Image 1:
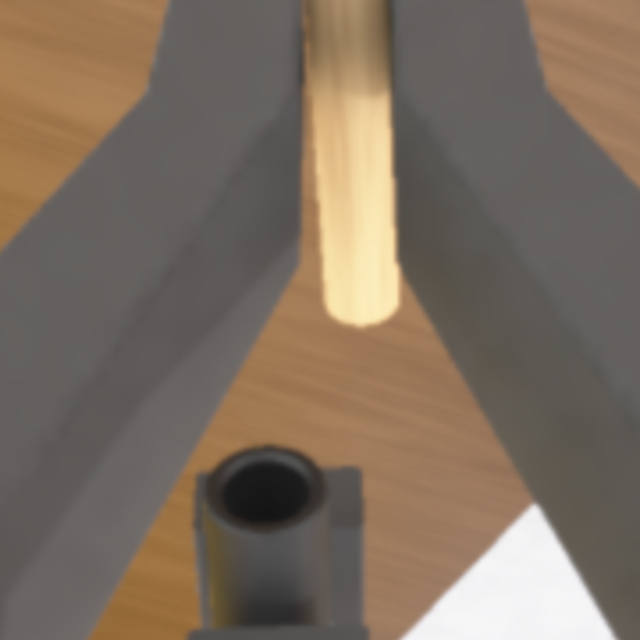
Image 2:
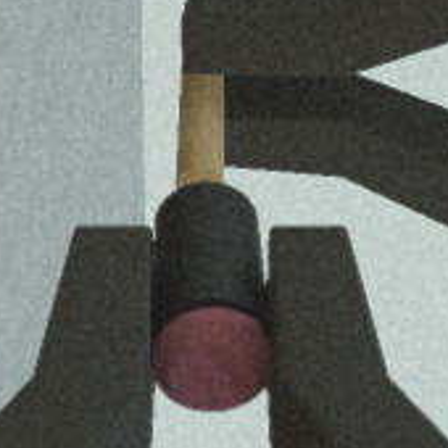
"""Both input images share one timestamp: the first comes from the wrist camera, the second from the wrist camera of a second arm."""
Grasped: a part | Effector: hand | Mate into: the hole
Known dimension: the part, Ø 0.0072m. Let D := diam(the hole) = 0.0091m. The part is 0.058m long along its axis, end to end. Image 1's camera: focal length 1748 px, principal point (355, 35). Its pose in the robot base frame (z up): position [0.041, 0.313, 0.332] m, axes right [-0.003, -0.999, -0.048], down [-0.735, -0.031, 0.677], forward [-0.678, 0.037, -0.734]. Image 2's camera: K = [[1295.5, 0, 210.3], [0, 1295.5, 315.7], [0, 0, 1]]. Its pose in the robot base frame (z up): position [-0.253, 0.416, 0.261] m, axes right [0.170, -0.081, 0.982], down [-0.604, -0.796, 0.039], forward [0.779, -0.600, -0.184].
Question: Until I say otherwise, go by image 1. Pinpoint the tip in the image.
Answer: (362, 299)

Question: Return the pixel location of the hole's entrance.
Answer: (265, 487)

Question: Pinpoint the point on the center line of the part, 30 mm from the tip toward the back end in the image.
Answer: (349, 44)

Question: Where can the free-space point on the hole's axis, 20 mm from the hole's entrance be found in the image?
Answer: (259, 342)

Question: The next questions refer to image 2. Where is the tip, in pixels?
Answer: (199, 189)

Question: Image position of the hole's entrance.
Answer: (206, 224)

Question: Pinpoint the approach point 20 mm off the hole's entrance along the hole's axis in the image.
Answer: (202, 144)

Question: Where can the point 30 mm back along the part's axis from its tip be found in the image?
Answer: (202, 86)

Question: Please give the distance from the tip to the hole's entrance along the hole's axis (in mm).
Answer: 25 mm

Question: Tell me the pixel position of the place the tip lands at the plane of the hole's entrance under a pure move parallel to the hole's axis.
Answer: (203, 289)

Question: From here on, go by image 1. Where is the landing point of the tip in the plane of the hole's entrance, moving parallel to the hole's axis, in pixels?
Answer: (363, 482)

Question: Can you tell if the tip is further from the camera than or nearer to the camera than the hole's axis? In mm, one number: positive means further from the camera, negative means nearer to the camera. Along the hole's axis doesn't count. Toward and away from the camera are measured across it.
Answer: 0

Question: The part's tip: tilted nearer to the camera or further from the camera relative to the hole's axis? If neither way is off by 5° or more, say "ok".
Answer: ok

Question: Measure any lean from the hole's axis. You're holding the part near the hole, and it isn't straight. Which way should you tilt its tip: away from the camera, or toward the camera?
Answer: toward

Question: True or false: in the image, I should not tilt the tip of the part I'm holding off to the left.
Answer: False

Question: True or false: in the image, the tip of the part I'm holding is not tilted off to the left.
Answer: True

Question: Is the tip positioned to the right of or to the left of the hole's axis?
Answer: Right

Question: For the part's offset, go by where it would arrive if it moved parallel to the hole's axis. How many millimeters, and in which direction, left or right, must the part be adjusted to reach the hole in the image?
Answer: 10 mm, left
